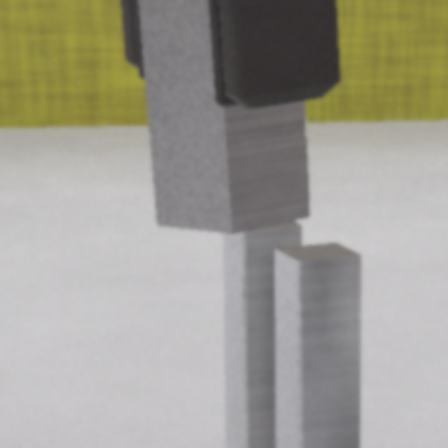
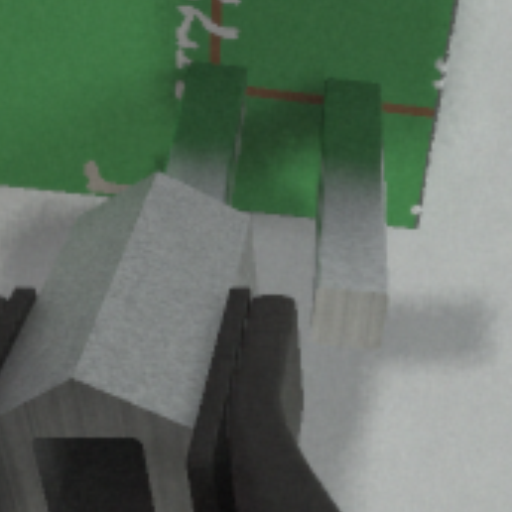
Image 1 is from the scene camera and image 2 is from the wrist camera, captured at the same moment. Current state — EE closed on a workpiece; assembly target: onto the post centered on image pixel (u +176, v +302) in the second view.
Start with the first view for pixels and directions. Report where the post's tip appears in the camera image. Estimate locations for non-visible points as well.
[317, 251]
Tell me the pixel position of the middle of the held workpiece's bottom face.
[235, 211]
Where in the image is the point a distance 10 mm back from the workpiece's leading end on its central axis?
[231, 139]
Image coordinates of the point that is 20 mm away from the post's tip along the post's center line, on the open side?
[317, 110]
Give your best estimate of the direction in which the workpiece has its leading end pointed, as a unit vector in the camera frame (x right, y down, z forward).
[0.00, 0.97, 0.25]
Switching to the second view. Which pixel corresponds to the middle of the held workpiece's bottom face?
[171, 258]
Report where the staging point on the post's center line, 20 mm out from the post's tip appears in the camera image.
[156, 406]
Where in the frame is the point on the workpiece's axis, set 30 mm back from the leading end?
[117, 413]
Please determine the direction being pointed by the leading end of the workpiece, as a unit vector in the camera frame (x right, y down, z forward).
[0.00, -0.59, 0.81]
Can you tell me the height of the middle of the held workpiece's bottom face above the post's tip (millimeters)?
6.7 mm
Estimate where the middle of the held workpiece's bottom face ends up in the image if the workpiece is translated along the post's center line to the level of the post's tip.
[177, 226]
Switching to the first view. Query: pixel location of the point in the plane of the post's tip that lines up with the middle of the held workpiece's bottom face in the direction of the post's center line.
[236, 259]
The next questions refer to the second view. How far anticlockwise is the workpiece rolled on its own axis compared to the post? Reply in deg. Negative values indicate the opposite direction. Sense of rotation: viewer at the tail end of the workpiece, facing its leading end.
9
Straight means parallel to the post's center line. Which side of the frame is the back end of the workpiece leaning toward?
Left
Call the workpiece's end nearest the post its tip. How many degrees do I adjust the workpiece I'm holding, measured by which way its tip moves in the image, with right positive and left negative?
-4°
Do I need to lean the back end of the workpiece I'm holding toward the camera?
No.
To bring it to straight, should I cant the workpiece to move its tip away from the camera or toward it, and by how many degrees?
Tip toward the camera, 4°
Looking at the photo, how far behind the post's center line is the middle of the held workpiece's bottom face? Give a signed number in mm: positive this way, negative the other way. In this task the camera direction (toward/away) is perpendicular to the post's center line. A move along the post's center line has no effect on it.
-11.6
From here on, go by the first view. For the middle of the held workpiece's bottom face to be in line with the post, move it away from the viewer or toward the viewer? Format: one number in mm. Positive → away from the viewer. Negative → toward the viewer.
4.1
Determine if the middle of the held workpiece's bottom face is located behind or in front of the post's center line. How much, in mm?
in front, 4.1 mm
